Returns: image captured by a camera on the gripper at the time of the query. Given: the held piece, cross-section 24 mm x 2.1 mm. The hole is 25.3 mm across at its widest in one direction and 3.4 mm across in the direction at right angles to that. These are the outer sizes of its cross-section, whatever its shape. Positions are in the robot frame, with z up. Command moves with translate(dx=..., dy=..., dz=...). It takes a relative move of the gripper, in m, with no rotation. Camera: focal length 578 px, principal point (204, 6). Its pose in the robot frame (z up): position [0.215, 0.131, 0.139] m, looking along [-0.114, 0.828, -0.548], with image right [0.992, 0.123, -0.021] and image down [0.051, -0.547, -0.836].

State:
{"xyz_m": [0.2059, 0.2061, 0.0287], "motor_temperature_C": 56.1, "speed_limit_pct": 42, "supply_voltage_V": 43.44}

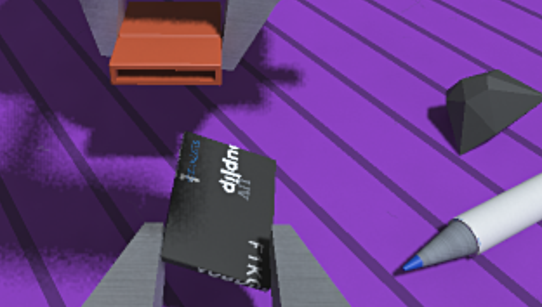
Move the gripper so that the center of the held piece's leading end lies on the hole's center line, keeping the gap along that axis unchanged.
translate(dx=-0.0162, dy=-0.0001, dz=0.0140)
